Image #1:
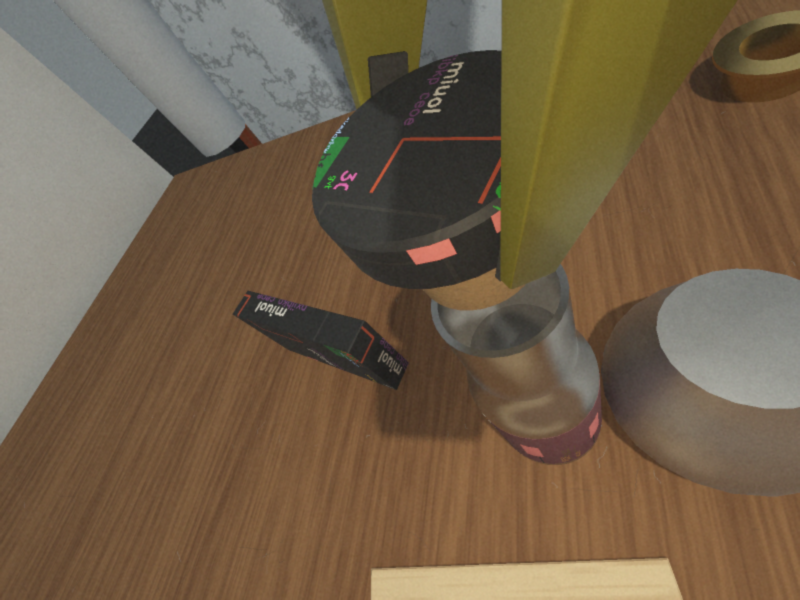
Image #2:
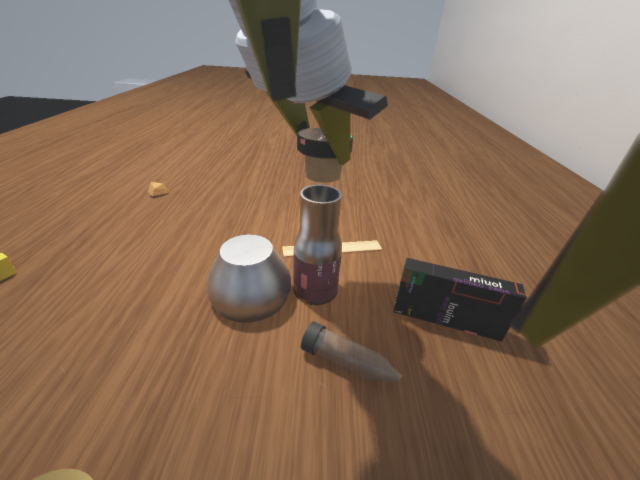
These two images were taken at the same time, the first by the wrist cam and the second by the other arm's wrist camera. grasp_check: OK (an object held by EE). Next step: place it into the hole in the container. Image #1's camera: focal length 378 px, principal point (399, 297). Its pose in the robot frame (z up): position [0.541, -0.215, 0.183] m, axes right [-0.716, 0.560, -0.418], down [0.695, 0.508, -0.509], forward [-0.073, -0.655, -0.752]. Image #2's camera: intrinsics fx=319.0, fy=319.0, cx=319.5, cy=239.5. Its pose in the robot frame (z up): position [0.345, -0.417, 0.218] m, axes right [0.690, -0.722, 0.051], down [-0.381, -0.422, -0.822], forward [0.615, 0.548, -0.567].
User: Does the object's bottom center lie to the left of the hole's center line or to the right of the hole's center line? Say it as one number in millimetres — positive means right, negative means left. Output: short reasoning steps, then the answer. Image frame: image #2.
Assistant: Bottom at (323, 176), hole at (321, 193)
Gap along the axis ≈ 15.3 mm
Pushed straight in, it lands at (322, 193)
Its miss has a component of 1.0 px right
Scale that way ≈ 1.25 px/mm
Offset = 1.0 / 1.25 = 0.8 mm
So: 0.8

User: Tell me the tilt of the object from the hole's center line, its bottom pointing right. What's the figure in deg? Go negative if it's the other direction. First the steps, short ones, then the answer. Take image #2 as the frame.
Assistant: Bottom at (323, 176)
20 mm back along its center line: (324, 150)
If it were straight, that would be at (324, 150)
The difference has a component of 0.2 px left
At about 1.36 px/mm, that's 0.2 / 1.36 = 0.1 mm
Its tail end leans asin(0.1 / 20) = 0° that way
So: 0

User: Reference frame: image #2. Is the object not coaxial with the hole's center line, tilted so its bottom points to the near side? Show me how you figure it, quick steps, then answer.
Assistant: Bottom at (323, 176)
20 mm back along its center line: (324, 150)
If it were straight, that would be at (324, 150)
The difference has a component of 0.4 px to the far side
At about 0.46 px/mm, that's 0.4 / 0.46 = 0.9 mm
Its tail end leans asin(0.9 / 20) = 3° that way, so its bottom points to the near side
So: yes

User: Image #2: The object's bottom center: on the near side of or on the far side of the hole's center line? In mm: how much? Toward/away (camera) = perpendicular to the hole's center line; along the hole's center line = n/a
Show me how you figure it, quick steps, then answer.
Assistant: Image #2: bottom at (323, 176), hole at (321, 193)
Image #1: bottom at (475, 255), hole at (494, 294)
Let g be the gap along the axis, d the offset away from image #2's camera, and s the offset to the right in image #2
s ≈ 0.8 mm
In image #2 it looks 13.4 mm out along the axis: 0.9 g + 0.44 d = 13.4
In image #1 it looks 9.3 mm out along the axis: 0.56 g - 0.77 d + 0.3 s = 9.3
Solving: g = 15.2 mm, d = -0.7 mm
So: near side, 0.7 mm
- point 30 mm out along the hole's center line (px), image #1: (457, 209)
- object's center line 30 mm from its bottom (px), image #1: (424, 145)
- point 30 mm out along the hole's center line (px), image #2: (323, 157)
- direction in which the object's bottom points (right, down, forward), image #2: [-0.04, 0.84, 0.53]
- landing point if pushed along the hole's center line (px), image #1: (491, 292)
